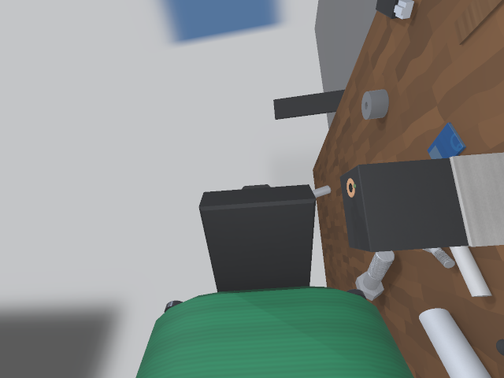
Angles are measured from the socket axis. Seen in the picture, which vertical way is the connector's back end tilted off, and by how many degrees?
Down, 14°
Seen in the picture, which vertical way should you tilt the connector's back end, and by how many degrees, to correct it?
Up, 14°
